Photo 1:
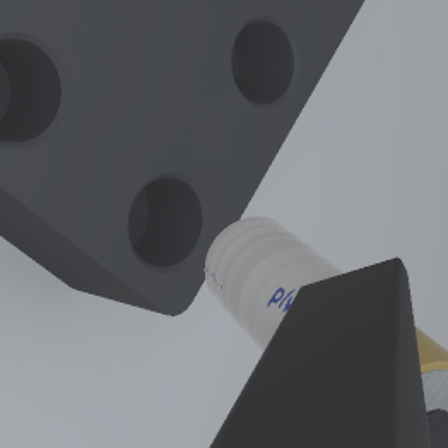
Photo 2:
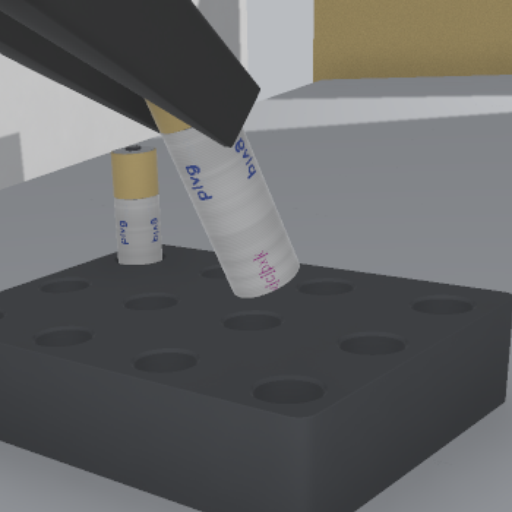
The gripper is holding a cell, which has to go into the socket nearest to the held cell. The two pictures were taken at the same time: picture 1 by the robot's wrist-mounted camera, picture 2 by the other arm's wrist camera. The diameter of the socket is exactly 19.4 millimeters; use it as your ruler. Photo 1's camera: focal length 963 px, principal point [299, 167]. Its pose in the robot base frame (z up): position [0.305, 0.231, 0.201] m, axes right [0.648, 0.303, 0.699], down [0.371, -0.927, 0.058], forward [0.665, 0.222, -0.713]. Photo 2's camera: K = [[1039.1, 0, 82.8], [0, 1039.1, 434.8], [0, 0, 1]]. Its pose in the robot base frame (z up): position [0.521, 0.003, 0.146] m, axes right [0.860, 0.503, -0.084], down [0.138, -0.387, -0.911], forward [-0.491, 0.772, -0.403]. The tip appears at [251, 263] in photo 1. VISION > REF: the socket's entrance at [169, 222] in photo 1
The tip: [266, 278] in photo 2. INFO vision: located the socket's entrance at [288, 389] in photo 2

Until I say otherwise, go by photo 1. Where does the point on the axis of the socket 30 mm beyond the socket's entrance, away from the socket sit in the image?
[265, 238]
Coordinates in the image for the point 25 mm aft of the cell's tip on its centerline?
[304, 313]
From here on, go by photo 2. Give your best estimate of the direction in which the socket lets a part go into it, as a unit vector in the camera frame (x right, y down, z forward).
[0.08, 0.91, 0.40]
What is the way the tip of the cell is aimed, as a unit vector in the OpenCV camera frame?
[0.45, 0.76, 0.47]
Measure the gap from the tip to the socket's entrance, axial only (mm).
32.6
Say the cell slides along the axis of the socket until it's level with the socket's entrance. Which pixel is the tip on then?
[268, 395]
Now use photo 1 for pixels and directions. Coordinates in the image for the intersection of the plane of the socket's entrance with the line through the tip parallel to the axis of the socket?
[147, 243]
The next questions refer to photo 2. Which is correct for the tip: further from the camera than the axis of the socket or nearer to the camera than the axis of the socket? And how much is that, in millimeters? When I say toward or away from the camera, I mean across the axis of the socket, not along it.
4.2 mm nearer
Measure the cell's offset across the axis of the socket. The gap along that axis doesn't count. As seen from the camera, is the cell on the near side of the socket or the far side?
near
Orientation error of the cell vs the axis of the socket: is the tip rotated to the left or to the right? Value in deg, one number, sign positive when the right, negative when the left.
20.3
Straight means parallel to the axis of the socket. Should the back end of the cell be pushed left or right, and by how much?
Right, 20.3°
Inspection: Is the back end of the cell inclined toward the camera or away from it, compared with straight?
The back end is inclined 11.2° toward the camera.
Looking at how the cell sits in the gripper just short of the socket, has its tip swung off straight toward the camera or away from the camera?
Its tip has swung 11.2° away from the camera.
